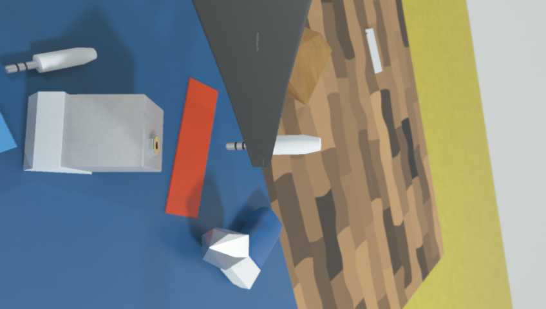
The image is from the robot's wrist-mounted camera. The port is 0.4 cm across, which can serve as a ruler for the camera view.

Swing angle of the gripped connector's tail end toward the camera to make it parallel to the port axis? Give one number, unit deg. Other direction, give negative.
-12
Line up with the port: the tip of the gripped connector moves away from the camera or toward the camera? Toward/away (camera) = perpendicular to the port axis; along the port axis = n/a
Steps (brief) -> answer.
Leading end at (226, 146), port at (156, 145)
Gap along the axis ≈ 33.6 mm
Pushed straight in, it lands at (153, 146)
Its miss has a component of 3.5 px toward the camera
Scale that way ≈ 0.64 px/mm
Offset = 3.5 / 0.64 = 5.5 mm
So: away
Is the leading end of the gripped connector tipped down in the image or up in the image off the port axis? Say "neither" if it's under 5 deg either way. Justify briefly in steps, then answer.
Leading end at (226, 146)
30 mm back along its center line: (291, 144)
If it were straight, that would be at (292, 146)
The difference has a component of 1.5 px up in the image
At about 2.23 px/mm, that's 1.5 / 2.23 = 0.7 mm
Its tail end leans asin(0.7 / 30) = 1° that way, so its leading end points down in the image
So: neither
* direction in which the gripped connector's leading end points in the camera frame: [-0.98, 0.02, 0.22]
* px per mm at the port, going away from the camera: 0.6
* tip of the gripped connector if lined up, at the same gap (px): (228, 145)
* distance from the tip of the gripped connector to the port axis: 5.5 mm
